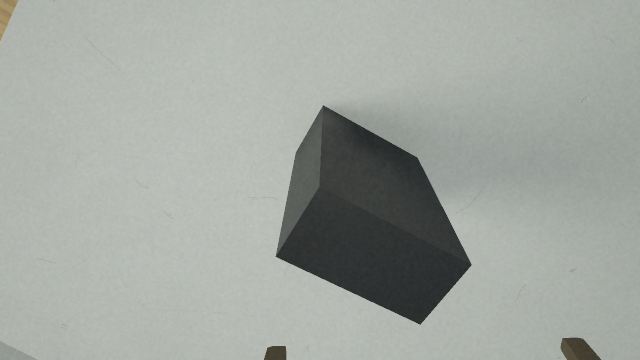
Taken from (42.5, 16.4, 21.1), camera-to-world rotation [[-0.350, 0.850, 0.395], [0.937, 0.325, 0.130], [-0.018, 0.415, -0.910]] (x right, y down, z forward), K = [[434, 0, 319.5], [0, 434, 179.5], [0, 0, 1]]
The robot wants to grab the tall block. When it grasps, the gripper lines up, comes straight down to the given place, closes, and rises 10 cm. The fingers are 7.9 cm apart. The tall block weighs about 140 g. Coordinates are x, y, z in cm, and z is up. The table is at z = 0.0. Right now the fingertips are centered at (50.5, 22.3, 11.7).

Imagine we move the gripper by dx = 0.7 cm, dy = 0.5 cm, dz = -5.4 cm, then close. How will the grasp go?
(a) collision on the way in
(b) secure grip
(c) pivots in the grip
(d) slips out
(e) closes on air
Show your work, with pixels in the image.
Open fingertips: (304, 266) and (498, 259)
Their height above the table: 6.3 cm
Way in: clear.
The fingers overlap it by 3.1 cm from their tips.
They meet a corner or a slope.
That's too steep for friction to hold.
Answer: d

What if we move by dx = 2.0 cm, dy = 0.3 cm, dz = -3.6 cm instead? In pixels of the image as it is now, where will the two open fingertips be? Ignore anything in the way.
(284, 317) and (490, 311)

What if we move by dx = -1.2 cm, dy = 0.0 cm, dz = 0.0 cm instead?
(300, 320) and (586, 311)

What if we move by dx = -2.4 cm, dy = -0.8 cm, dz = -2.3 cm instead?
(293, 234) and (547, 225)

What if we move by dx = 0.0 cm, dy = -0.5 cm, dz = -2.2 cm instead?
(279, 296) and (516, 288)

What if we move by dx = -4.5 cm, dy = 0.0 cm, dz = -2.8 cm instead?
(341, 181) and (601, 170)

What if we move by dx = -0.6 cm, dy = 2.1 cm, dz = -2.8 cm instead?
(355, 294) and (584, 287)
